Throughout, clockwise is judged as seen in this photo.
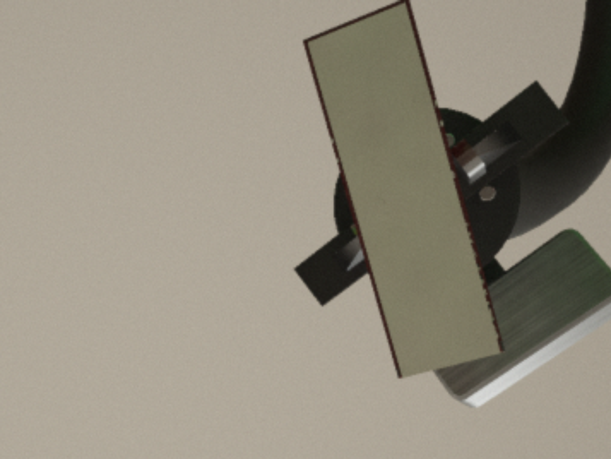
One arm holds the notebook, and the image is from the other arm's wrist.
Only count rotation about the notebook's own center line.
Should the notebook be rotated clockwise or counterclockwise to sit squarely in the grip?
counterclockwise
